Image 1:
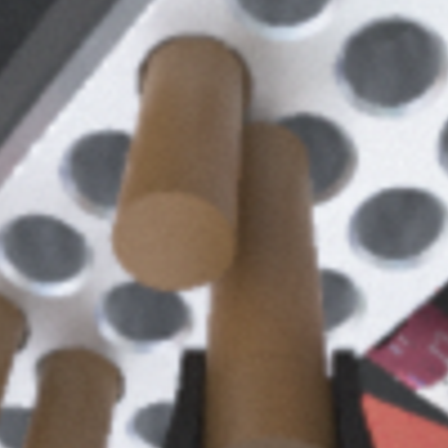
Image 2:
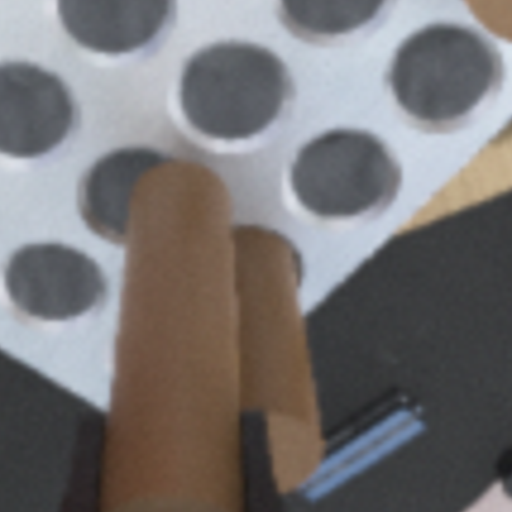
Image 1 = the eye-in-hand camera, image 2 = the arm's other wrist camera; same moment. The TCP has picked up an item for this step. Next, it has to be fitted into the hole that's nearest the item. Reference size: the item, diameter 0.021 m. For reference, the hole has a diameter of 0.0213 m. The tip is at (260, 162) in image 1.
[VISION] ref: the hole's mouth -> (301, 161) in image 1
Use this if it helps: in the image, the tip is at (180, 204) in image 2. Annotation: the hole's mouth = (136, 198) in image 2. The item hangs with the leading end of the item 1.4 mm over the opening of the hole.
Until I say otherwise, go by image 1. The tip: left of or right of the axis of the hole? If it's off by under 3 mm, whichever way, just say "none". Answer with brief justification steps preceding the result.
Tip at (260, 162), hole at (301, 161)
Gap along the axis ≈ 1.4 mm
Pushed straight in, it lands at (260, 159)
Its miss has a component of 40.9 px left
Scale that way ≈ 4.48 px/mm
Offset = 40.9 / 4.48 = 9.1 mm
So: left
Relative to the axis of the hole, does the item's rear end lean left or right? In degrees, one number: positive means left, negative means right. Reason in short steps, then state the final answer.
Tip at (260, 162)
50 mm back along its center line: (265, 310)
If it were straight, that would be at (259, 310)
The difference has a component of 6.3 px right
At about 5.53 px/mm, that's 6.3 / 5.53 = 1.1 mm
Its rear end leans asin(1.1 / 50) = 1° that way, so its tip points left
So: -1
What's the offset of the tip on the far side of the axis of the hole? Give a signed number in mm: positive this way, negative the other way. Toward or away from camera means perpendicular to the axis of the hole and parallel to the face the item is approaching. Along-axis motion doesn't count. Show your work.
Image 1: tip at (260, 162), hole at (301, 161)
Image 2: tip at (180, 204), hole at (136, 198)
Let g be the gap along the axis, d the offset away from image 1's camera, and s the offset to the right in image 1
s ≈ -9.1 mm
In image 1 it looks -0.2 mm out along the axis: 0.54 g + 0.84 d + 0.03 s = -0.2
In image 2 it looks 0.8 mm out along the axis: 0.53 g - 0.85 d + 0.07 s = 0.8
Solving: g = 1.4 mm, d = -0.8 mm
So: -0.8
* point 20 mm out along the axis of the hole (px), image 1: (304, 213)
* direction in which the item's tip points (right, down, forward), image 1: [-0.02, -0.44, 0.90]
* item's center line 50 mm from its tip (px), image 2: (175, 361)
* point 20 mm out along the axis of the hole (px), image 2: (133, 253)
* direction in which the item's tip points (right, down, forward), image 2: [0.02, -0.44, 0.90]
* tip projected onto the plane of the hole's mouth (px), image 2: (180, 201)
